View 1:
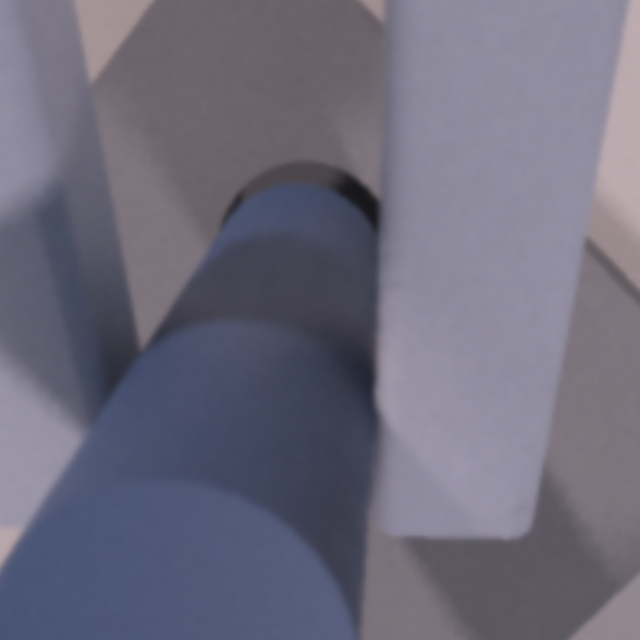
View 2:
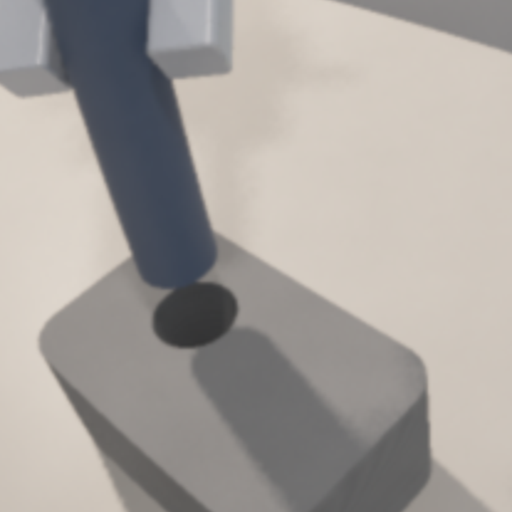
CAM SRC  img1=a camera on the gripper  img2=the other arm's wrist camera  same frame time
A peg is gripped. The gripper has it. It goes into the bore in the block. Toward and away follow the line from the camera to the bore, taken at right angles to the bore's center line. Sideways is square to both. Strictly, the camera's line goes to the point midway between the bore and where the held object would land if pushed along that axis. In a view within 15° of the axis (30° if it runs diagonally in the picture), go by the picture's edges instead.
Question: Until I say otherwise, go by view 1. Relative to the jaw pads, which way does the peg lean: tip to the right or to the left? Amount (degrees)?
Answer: Right, 1 deg
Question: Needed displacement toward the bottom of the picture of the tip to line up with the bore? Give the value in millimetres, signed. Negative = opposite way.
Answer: +0.9
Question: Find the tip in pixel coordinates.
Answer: (298, 277)
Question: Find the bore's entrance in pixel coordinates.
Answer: (306, 259)
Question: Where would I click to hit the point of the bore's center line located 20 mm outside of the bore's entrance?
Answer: (296, 293)
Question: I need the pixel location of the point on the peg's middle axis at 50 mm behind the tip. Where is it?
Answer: (258, 398)
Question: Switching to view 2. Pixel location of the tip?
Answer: (177, 258)
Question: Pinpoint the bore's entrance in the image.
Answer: (194, 314)
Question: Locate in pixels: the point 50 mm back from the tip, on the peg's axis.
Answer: (113, 52)
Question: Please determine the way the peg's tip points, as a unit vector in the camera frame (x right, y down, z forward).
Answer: [0.03, 0.70, 0.71]
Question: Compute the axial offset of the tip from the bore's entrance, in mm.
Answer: 16.5 mm
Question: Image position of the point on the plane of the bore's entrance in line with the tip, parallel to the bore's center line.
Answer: (195, 310)
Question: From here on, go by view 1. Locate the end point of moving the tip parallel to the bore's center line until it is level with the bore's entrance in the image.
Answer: (306, 250)
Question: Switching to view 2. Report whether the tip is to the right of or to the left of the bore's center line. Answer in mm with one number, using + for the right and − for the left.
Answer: +0.4
